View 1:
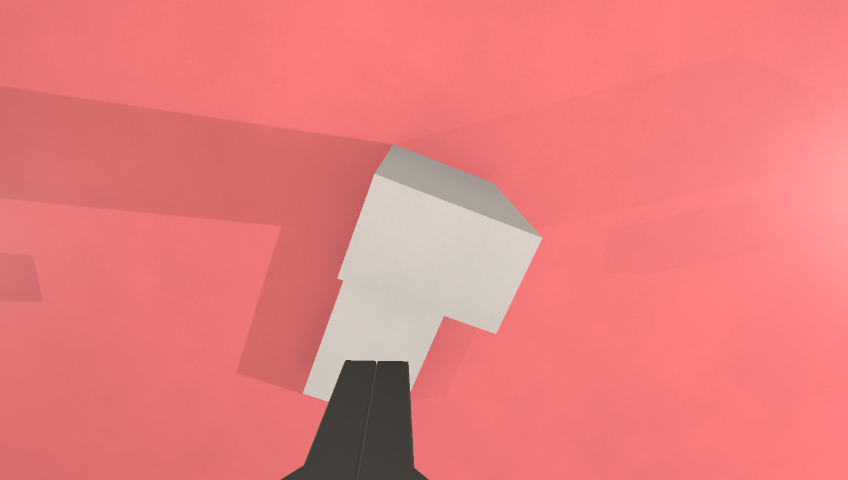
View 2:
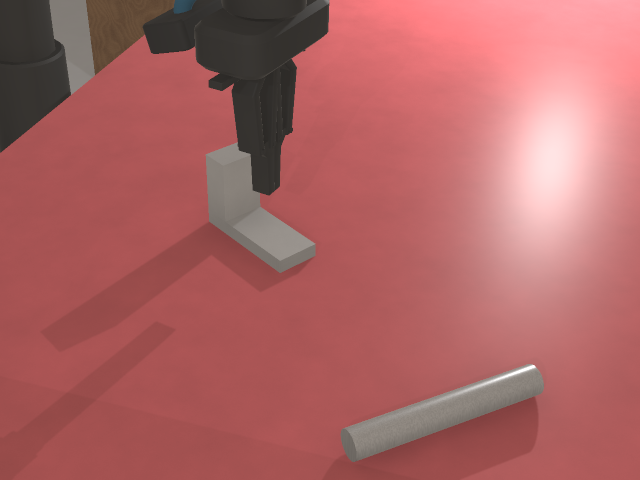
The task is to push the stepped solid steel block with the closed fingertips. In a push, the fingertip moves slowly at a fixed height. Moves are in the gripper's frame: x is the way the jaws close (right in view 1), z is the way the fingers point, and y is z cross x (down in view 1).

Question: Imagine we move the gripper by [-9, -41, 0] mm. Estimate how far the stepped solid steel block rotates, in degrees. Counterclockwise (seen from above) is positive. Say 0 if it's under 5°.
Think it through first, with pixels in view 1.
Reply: The push goes from [376, 386] to [336, 239].
In view 1, it goes mostly up.
The center of mass is at [413, 261]. Projected to the push's height, it's at [411, 300].
The push's line passes left of the center of mass.
Pushing up, left of the center of mass, turns it clockwise.
Answer: -11
